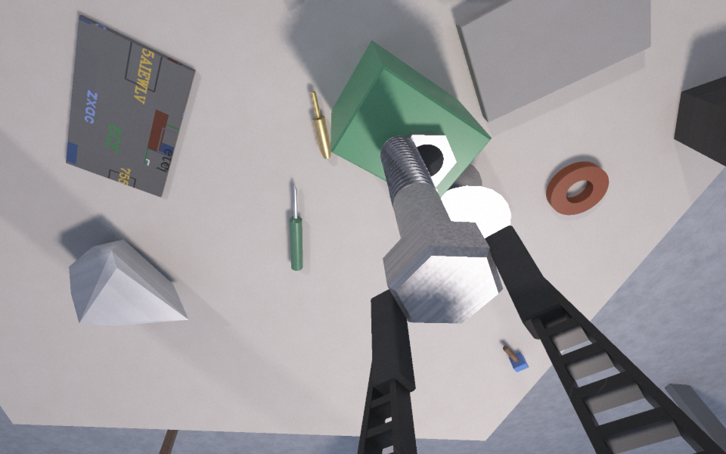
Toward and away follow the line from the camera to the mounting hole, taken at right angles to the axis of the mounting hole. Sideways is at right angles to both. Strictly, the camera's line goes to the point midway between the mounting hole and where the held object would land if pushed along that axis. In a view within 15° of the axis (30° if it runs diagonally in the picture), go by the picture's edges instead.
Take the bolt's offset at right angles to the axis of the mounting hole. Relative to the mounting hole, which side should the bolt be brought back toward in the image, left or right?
Right

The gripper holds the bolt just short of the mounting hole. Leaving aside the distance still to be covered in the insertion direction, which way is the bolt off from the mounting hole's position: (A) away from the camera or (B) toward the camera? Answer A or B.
B
